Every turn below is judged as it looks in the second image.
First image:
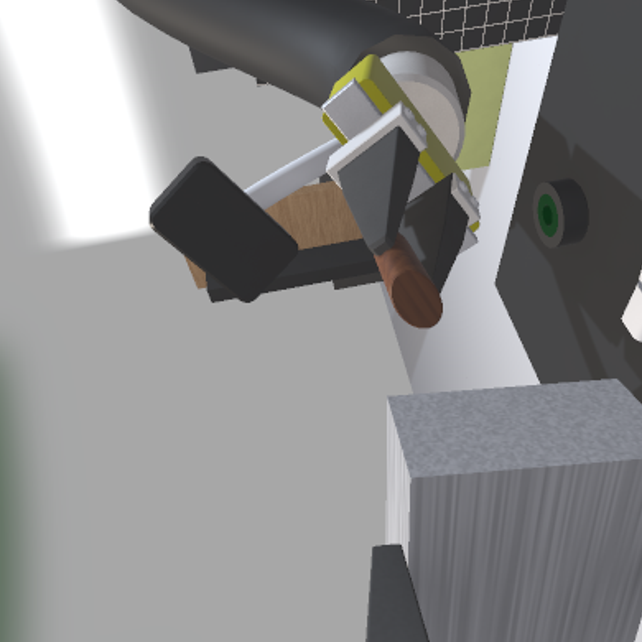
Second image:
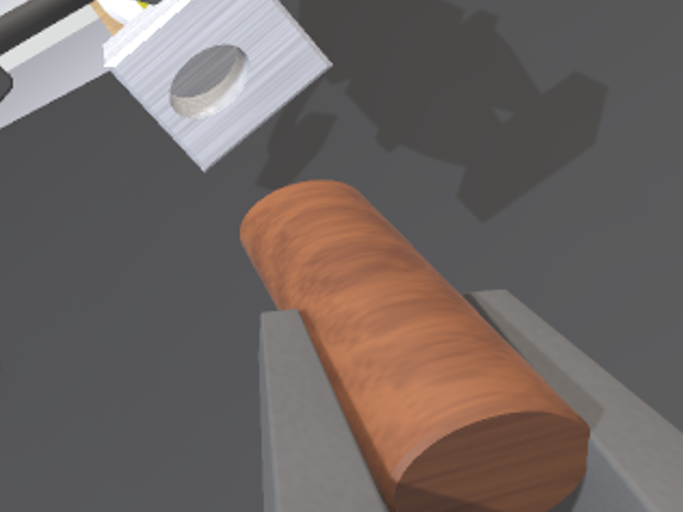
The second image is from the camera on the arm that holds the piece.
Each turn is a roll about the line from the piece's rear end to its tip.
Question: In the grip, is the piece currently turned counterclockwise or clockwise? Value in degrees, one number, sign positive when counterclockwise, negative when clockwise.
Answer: 6
